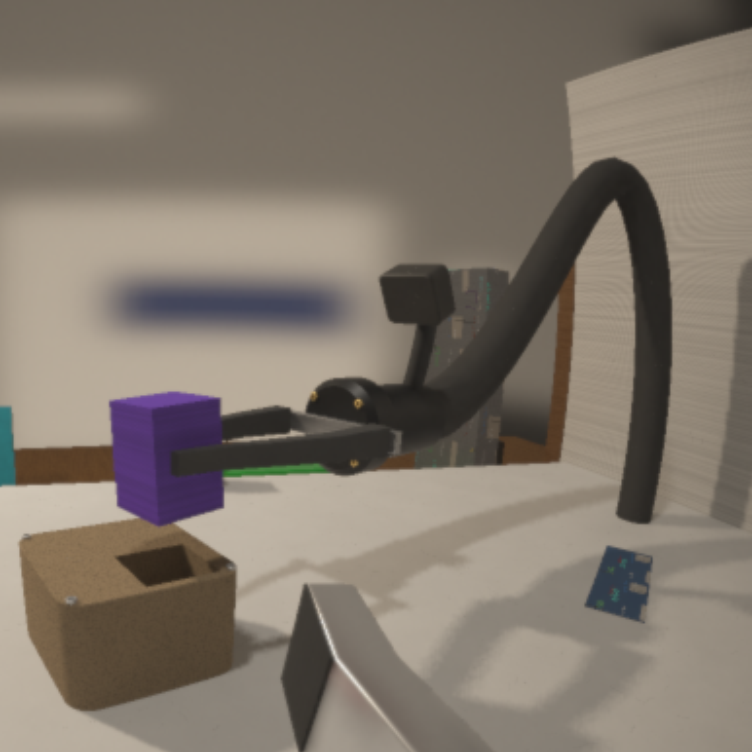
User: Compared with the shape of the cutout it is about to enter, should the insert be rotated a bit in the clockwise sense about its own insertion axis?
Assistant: Yes

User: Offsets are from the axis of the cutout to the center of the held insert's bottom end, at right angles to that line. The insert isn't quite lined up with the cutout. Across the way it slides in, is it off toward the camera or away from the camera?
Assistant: away

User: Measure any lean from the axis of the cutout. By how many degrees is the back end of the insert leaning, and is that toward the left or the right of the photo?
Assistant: 3°, toward the left.

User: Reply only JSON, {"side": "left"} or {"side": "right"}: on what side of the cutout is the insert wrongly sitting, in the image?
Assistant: {"side": "right"}

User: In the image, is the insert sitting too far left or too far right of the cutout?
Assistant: Right

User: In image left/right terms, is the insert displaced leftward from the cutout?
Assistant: No
